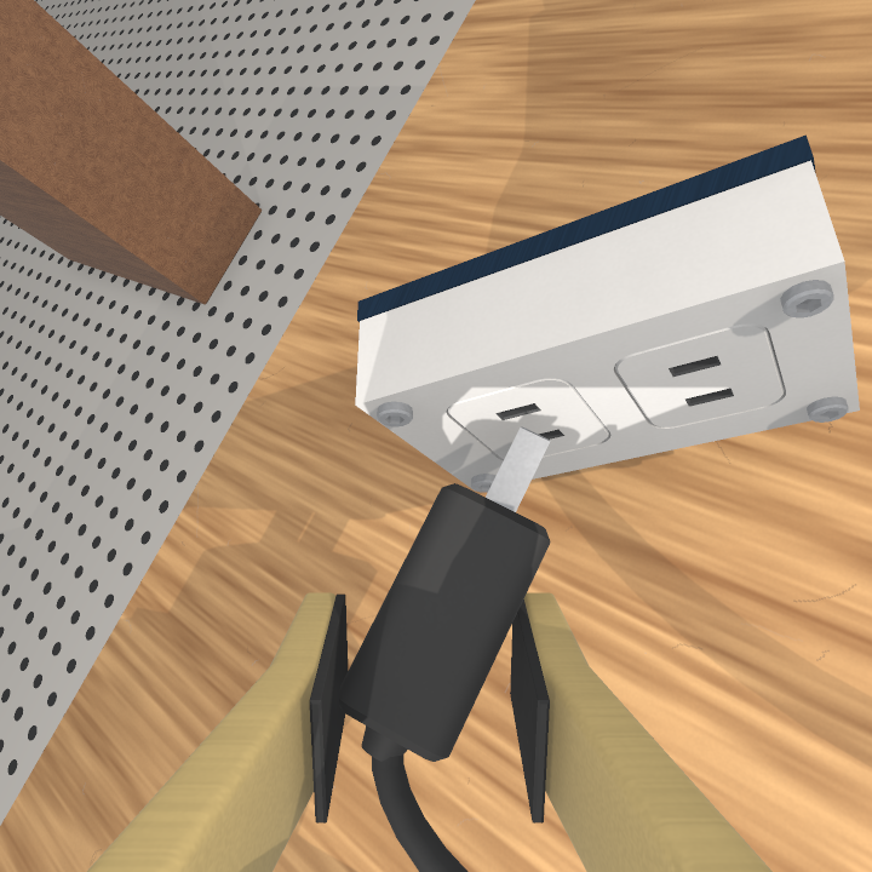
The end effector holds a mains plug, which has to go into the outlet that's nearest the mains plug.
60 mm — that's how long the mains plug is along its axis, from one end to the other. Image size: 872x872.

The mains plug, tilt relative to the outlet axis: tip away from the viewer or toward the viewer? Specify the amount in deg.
toward, 11 deg

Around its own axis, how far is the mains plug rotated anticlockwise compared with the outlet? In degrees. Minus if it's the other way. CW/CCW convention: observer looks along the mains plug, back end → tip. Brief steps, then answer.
Across its tip, its midline runs from [518, 433] to [547, 447]
Matched to the outlet, that would run from [520, 435] to [546, 444]
So it's rolled about 30° clockwise
=> -30

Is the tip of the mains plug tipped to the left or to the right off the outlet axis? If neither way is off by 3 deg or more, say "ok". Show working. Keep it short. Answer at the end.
Tip at [533, 440]
50 mm back along its center line: [418, 672]
If it were straight, that would be at [552, 706]
The difference has a component of 136.3 px to the left
At about 5.58 px/mm, that's 136.3 / 5.58 = 24.4 mm
Its back end leans asin(24.4 / 50) = 29° that way, so its tip points to the right
=> right

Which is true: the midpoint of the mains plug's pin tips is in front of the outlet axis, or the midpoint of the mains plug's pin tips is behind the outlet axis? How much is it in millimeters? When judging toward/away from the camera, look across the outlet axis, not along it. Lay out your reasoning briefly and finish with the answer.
Tip at [533, 440], outlet at [531, 424]
Gap along the axis ≈ 3.1 mm
Pushed straight in, it lands at [532, 426]
Its miss has a component of 1.7 px away from the viewer
Scale that way ≈ 2.23 px/mm
Offset = 1.7 / 2.23 = 0.8 mm
=> behind, 0.8 mm

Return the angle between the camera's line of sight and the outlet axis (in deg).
63 deg

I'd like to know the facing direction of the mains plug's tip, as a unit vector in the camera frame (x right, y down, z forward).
[0.46, -0.87, 0.17]
